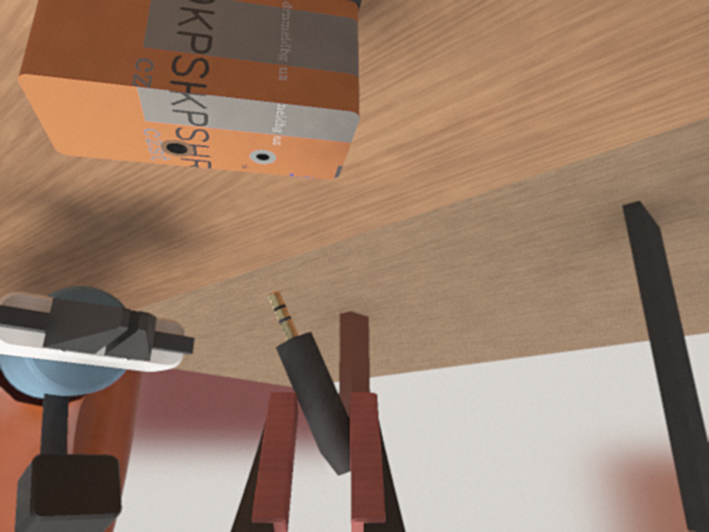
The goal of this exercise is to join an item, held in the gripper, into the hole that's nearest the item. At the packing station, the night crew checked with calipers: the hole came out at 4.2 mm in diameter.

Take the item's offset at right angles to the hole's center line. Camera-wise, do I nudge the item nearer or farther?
farther
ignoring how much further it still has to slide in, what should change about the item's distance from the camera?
make it farther
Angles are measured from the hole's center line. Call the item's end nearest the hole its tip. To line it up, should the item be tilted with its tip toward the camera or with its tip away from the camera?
Tilt it 5.1° with its tip away from the camera.
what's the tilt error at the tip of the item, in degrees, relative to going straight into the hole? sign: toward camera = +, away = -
+5.1°
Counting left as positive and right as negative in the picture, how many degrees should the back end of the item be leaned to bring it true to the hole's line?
25.4°
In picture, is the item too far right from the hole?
Yes
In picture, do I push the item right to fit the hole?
No
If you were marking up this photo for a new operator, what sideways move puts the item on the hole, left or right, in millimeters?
Left, 5.0 mm
